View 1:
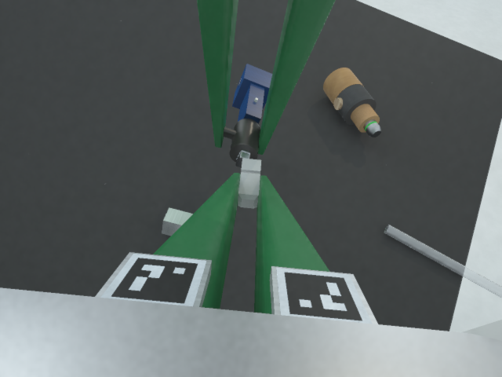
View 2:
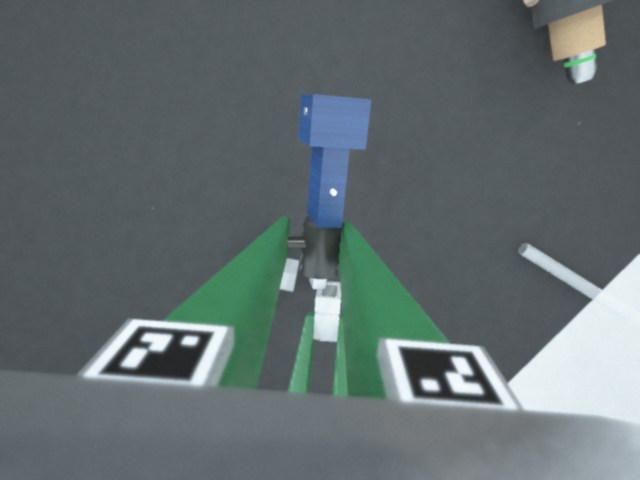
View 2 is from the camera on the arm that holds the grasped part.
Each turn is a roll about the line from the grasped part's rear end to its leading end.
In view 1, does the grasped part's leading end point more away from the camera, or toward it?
Toward
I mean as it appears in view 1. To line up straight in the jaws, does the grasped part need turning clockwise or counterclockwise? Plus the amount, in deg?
Counterclockwise, 13°
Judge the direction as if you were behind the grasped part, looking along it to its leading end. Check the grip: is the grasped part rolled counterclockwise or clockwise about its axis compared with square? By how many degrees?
Counterclockwise, 13°
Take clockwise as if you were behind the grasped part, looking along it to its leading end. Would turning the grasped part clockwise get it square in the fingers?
Yes
